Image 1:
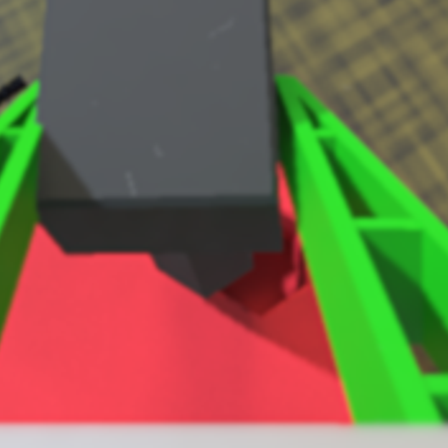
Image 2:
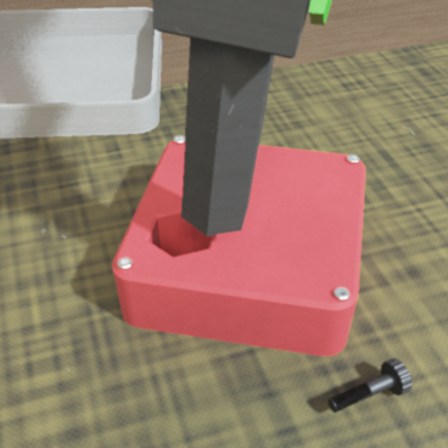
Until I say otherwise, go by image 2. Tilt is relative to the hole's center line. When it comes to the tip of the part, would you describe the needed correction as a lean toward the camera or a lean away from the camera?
Toward

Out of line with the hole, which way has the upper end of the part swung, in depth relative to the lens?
Toward the lens

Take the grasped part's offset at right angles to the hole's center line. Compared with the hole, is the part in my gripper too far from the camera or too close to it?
It's too close to the camera.

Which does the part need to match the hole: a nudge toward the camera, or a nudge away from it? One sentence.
It needs a nudge away from the camera.

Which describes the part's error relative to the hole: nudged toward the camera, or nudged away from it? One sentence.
It's nudged toward the camera.

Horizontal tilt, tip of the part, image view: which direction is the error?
Left

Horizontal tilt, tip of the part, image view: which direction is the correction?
Right

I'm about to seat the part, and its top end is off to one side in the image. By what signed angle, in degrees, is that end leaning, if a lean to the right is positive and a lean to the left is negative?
5.6°

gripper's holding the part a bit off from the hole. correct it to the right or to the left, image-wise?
to the left
